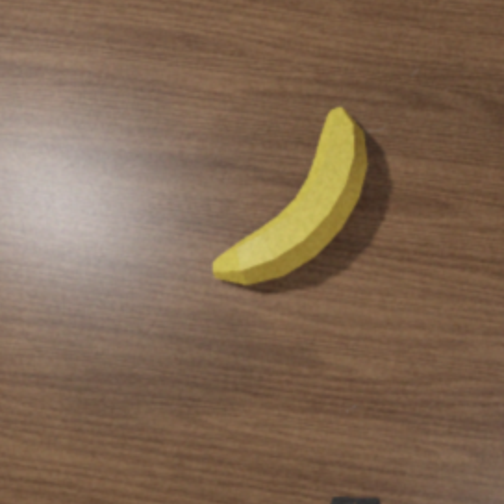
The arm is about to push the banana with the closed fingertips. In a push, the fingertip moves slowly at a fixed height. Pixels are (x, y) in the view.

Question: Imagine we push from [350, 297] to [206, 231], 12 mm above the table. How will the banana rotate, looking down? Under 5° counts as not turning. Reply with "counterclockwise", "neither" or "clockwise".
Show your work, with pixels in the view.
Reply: In the view, it goes mostly left.
The center of mass is at [308, 207].
The push's line passes below the center of mass.
Pushing left, below the center of mass, turns it clockwise.
Answer: clockwise
